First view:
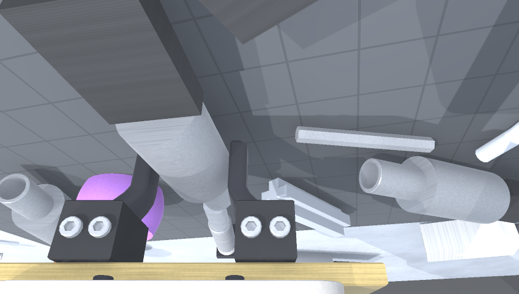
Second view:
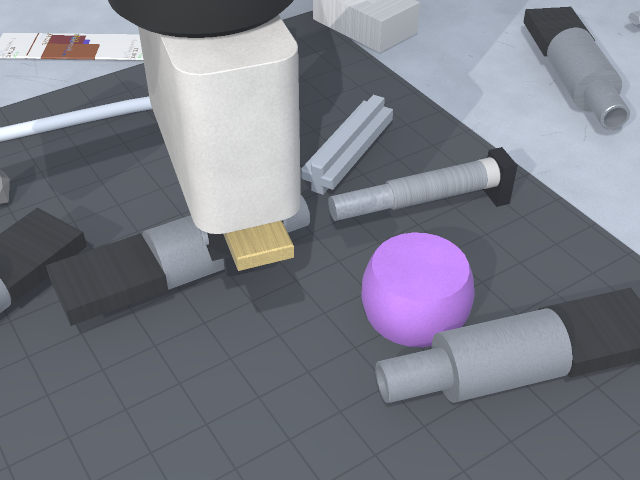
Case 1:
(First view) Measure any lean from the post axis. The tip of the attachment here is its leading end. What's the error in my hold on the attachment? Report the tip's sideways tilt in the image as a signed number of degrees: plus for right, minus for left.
9.3°
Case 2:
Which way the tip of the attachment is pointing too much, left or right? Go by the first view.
It points too much to the right.
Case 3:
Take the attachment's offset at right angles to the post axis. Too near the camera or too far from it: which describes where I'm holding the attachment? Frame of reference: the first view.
Too near the camera.
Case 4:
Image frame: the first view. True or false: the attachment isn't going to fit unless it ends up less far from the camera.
False
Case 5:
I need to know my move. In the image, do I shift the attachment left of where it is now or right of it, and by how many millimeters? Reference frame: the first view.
Left of it, 3.4 mm
